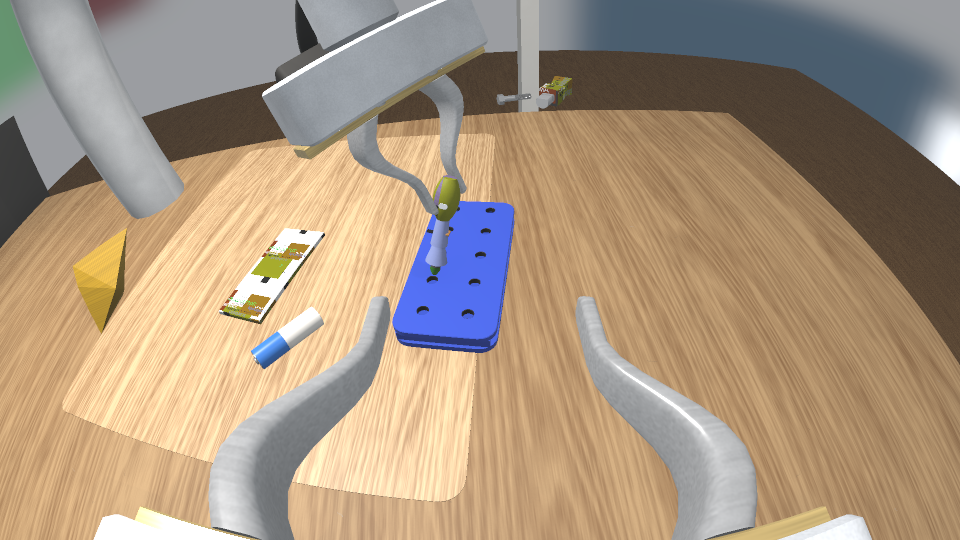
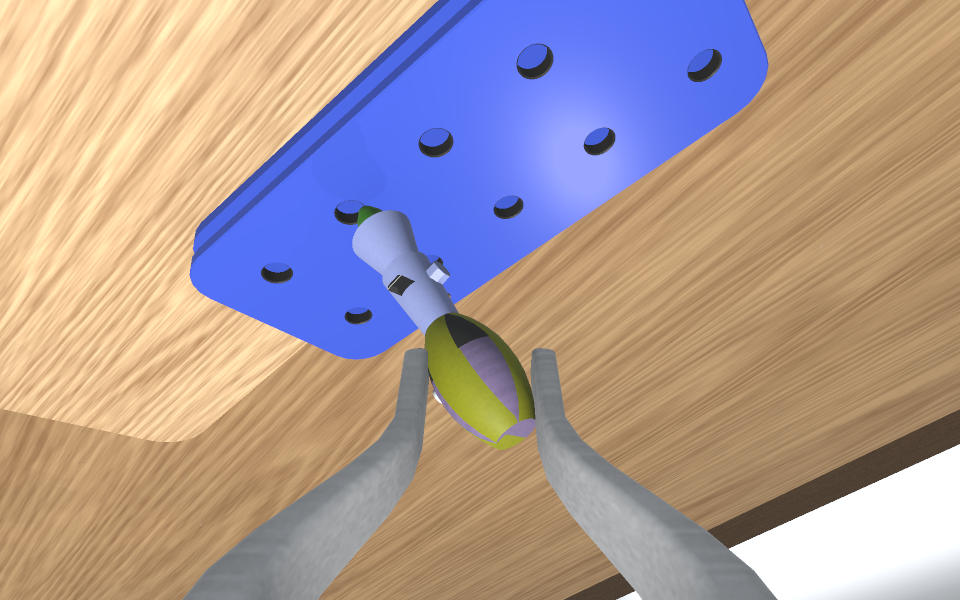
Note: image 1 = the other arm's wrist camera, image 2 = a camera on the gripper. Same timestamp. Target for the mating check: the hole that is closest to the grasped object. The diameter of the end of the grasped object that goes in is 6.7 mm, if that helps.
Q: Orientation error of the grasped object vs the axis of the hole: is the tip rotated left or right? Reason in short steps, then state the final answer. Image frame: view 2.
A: Tip at (365, 211)
50 mm back along its center line: (471, 368)
If it were straight, that would be at (387, 394)
The difference has a component of 86.7 px right
At about 5.43 px/mm, that's 86.7 / 5.43 = 16.0 mm
Its tail end leans asin(16.0 / 50) = 19° that way, so its tip points left
Answer: left
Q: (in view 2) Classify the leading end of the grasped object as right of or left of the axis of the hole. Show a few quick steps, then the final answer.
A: Tip at (365, 211), hole at (351, 212)
Gap along the axis ≈ 1.9 mm
Pushed straight in, it lands at (364, 205)
Its miss has a component of 14.2 px right
Scale that way ≈ 4.33 px/mm
Offset = 14.2 / 4.33 = 3.3 mm
Answer: right
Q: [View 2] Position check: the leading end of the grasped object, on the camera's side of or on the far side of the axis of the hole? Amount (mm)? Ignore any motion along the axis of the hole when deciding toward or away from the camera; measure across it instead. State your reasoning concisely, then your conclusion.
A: View 2: tip at (365, 211), hole at (351, 212)
View 1: tip at (434, 273), hole at (432, 279)
Let g be the gap along the axis, d the offset away from view 2's camera, and s the offset to the right in view 2
s ≈ 3.3 mm
In view 2 it looks -0.2 mm out along the axis: 0.66 g + 0.75 d - 0.01 s = -0.2
In view 1 it looks 3.6 mm out along the axis: 0.74 g - 0.6 d + 0.32 s = 3.6
Solving: g = 1.9 mm, d = -1.9 mm
Answer: 1.9 mm to the camera's side
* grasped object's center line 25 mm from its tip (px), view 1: (439, 239)
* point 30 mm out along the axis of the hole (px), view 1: (426, 243)
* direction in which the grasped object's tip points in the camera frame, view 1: [-0.19, 0.87, 0.46]
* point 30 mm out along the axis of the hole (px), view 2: (360, 310)
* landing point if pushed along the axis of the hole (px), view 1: (434, 276)
